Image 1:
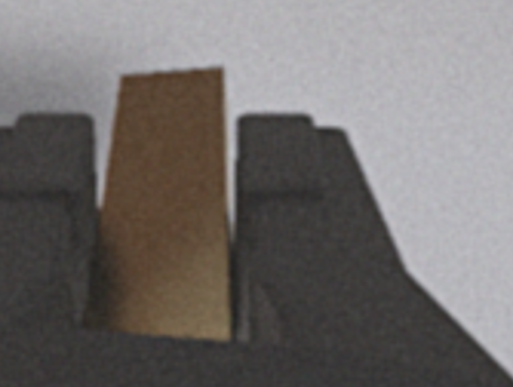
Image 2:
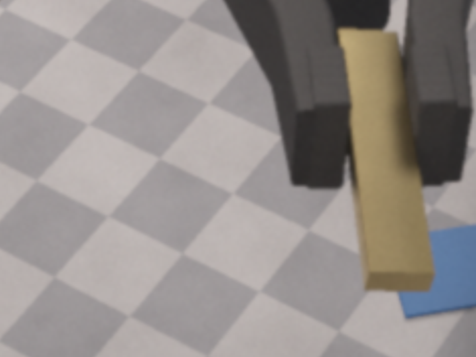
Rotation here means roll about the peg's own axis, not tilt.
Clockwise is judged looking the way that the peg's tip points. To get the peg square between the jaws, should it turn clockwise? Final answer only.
Yes

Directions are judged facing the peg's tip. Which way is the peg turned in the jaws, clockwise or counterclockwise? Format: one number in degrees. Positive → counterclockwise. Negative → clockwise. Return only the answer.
-5.1
